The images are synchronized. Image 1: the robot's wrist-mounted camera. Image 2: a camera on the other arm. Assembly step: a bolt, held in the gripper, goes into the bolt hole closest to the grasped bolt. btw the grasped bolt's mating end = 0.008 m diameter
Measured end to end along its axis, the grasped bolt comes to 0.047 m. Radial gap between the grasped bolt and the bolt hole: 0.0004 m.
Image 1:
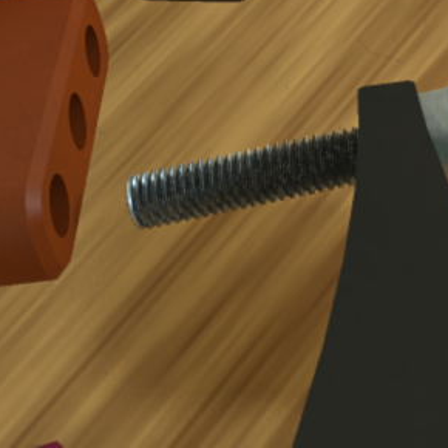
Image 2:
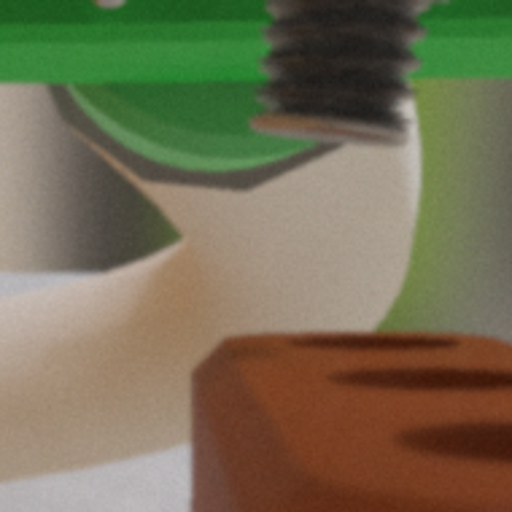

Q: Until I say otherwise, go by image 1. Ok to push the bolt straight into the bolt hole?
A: Not yet. Swing the bolt's back end 5° toward the bottom of the picture and 5° further from the camera, pivoting on its tip. Move the bolt 1 mm toward the top of the picture and 3 mm nearer to the camera. Then guide it straight in.
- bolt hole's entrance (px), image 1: [59, 205]
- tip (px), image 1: [135, 202]
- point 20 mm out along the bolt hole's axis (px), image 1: [203, 187]
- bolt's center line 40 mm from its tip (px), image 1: [419, 141]
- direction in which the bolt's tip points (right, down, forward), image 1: [-0.96, 0.23, 0.16]
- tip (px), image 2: [328, 138]
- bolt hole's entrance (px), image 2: [372, 342]
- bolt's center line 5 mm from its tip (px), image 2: [344, 26]
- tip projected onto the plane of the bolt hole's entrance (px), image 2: [321, 345]
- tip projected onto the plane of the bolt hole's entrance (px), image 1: [66, 211]
